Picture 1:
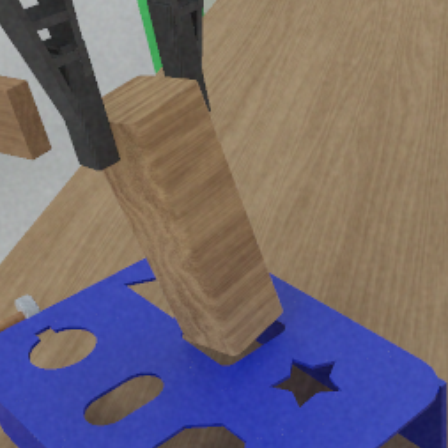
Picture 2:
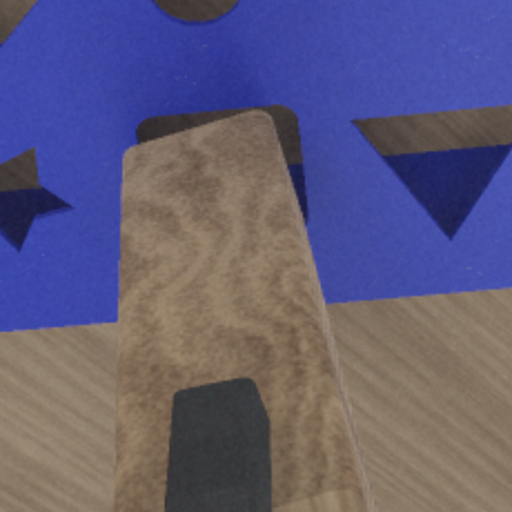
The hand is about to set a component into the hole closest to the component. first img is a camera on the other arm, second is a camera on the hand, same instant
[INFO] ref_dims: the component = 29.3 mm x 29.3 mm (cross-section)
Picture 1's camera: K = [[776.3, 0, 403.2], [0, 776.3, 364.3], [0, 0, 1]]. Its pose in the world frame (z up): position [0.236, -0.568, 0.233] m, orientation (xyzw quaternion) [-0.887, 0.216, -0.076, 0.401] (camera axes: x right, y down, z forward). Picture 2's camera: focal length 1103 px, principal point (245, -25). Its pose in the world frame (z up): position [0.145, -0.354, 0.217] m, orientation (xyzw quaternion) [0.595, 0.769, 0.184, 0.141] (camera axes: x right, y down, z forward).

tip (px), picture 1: (234, 323)
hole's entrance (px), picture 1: (233, 331)
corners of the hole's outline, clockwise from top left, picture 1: (176, 334), (239, 297), (289, 327), (226, 368)
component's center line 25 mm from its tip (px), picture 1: (211, 271)
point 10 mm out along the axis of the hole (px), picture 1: (228, 310)
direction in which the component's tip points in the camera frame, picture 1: [0.19, 0.72, 0.66]
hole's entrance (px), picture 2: (224, 177)
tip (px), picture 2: (215, 192)
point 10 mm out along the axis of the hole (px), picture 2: (223, 209)
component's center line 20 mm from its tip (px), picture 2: (222, 252)
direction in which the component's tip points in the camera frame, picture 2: [-0.09, -0.34, 0.94]
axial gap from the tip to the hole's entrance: 4.4 mm
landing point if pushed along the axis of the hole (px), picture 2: (215, 178)
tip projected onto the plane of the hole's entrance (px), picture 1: (236, 332)
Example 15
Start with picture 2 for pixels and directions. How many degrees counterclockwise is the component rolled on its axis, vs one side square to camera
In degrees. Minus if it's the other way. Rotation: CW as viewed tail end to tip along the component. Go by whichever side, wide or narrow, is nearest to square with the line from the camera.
10
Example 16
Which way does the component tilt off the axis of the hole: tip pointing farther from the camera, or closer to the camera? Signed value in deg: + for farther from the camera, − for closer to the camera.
7
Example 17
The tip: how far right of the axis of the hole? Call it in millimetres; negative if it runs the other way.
-1.6
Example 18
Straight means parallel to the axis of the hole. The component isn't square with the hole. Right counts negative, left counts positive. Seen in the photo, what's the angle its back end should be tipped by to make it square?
5°
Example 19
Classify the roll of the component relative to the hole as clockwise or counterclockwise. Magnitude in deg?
9 degrees counterclockwise
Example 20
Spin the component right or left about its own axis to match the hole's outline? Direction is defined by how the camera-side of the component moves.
right
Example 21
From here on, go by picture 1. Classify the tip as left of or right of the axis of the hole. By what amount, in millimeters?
1.0 mm right
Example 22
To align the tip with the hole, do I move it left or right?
left
